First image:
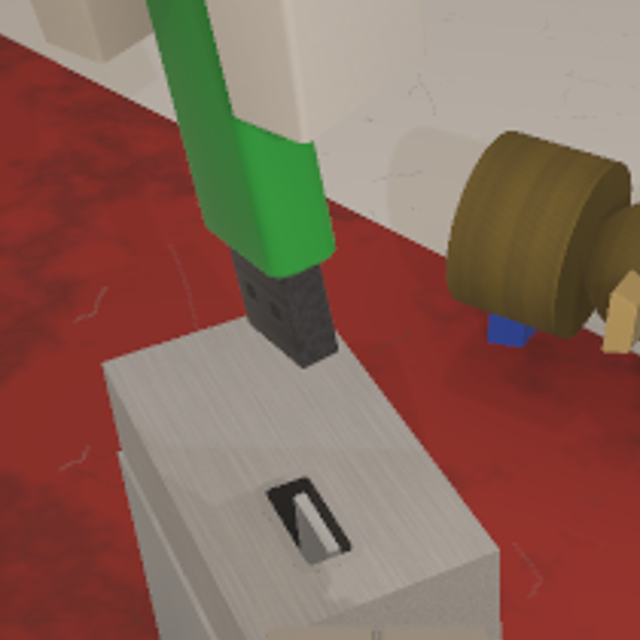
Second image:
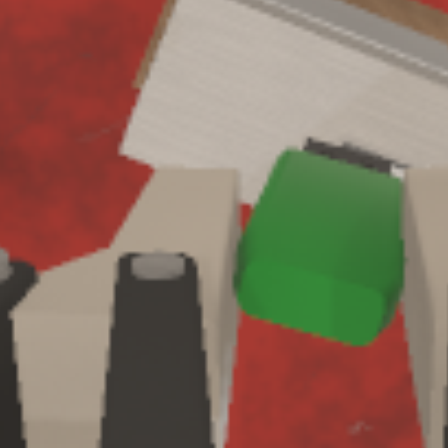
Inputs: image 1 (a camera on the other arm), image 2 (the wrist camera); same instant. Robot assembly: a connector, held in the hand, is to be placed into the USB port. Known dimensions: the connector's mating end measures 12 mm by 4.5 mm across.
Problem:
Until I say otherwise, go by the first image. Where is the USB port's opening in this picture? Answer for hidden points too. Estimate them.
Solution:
x=308, y=519

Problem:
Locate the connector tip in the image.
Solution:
x=293, y=338

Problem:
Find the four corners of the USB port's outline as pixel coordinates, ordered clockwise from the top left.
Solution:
x=263, y=491, x=307, y=475, x=354, y=549, x=309, y=566

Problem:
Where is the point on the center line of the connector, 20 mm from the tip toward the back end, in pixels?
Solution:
x=252, y=168

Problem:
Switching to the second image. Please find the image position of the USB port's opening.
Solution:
x=376, y=171

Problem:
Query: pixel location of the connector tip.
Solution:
x=345, y=164

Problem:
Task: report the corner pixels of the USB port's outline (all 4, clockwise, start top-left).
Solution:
x=344, y=141, x=421, y=171, x=407, y=202, x=330, y=172

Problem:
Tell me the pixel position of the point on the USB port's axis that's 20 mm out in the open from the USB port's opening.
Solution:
x=389, y=210

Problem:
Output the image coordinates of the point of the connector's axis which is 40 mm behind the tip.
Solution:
x=319, y=267

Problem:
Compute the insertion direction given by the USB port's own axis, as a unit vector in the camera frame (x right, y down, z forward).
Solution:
[-0.04, -0.08, 1.00]

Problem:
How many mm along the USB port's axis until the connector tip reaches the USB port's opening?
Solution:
18.2 mm

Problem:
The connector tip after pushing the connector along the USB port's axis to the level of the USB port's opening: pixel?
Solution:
x=337, y=133

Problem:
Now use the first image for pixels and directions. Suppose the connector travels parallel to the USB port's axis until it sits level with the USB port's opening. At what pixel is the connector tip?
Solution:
x=308, y=465

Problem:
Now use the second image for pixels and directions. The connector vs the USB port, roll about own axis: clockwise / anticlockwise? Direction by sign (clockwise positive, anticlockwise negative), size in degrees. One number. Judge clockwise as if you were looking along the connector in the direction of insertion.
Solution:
-7

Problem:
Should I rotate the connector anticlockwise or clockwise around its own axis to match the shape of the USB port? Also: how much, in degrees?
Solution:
Clockwise, 7°

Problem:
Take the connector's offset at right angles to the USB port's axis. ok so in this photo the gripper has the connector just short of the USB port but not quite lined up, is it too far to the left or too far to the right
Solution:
too far to the left

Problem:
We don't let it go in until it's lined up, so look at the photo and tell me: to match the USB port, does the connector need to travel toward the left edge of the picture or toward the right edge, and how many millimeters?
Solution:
Toward the right edge, 5.9 mm

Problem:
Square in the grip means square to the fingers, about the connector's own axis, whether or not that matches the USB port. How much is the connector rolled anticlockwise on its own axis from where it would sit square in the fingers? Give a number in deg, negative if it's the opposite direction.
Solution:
-15

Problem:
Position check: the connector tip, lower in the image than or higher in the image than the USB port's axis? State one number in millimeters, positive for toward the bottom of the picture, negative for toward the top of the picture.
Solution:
-6.1

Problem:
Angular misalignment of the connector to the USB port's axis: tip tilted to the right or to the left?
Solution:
Right

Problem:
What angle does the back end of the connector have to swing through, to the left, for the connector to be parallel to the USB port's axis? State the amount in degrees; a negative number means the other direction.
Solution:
-8

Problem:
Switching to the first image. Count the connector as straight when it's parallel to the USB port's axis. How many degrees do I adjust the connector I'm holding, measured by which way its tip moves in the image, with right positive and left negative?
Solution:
-6°

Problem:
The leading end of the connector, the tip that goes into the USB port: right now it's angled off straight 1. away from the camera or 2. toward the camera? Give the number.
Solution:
2

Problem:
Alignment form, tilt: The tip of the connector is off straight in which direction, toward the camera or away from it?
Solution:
The tip is off straight by 5° toward the camera.
